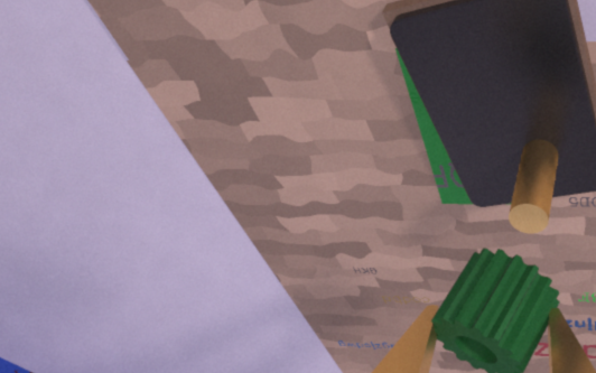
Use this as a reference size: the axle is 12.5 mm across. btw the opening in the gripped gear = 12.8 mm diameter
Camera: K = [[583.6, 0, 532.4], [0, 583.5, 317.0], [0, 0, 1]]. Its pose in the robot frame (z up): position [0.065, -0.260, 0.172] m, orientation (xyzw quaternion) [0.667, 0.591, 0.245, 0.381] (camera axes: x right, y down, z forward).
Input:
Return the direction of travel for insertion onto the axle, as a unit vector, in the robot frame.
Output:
[0.00, 0.00, -1.00]

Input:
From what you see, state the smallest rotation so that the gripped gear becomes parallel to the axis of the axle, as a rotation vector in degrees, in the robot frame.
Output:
[-19, -4, 0]

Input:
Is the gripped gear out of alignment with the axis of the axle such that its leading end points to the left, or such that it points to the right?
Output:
right

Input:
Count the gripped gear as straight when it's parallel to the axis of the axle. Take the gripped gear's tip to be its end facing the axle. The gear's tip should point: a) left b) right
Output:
a

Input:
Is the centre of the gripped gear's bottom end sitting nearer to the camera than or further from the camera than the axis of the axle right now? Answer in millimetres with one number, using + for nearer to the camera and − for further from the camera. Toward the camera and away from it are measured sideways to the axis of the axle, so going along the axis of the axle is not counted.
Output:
0.6

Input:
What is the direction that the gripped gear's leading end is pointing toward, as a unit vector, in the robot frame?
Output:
[-0.07, 0.33, -0.94]

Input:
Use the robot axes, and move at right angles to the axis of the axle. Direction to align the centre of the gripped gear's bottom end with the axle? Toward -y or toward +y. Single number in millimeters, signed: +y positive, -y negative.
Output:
0.4

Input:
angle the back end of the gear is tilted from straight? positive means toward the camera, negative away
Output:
-10°

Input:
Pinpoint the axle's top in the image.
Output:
(528, 219)

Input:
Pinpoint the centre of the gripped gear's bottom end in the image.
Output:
(514, 281)

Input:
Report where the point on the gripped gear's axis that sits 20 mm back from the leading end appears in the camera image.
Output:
(481, 339)

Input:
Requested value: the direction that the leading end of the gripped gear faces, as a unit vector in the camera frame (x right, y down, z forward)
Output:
[0.43, -0.80, 0.43]

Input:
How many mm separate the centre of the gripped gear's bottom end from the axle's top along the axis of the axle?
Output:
26.0 mm

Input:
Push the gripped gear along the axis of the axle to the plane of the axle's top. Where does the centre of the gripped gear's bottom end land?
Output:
(526, 217)
